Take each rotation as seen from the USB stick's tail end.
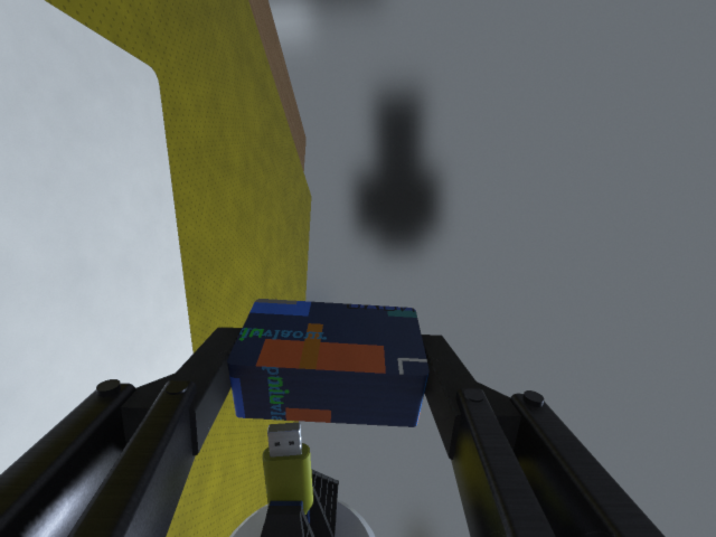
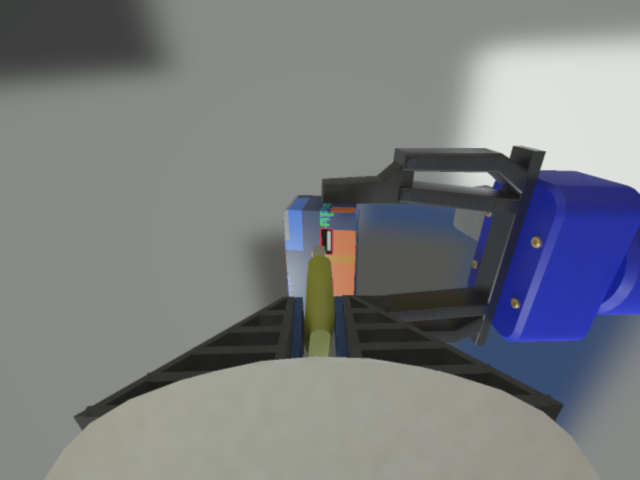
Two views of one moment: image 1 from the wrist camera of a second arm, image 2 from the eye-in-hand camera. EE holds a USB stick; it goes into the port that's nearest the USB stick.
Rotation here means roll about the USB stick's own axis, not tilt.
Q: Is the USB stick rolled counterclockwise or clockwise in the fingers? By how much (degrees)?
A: clockwise, 6°

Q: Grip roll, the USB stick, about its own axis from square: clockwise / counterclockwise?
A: clockwise
